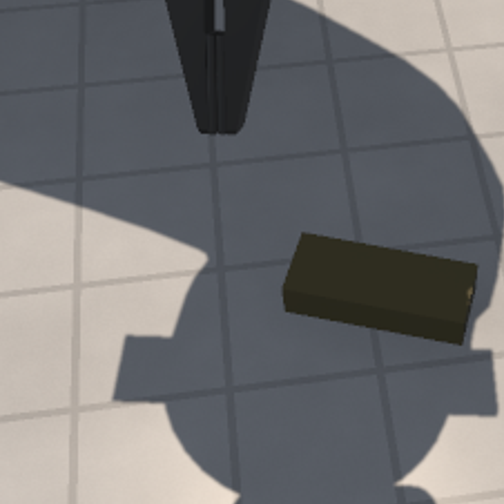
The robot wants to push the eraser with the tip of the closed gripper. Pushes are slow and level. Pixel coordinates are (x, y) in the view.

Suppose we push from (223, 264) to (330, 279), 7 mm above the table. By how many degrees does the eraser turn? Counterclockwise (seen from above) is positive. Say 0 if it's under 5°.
0
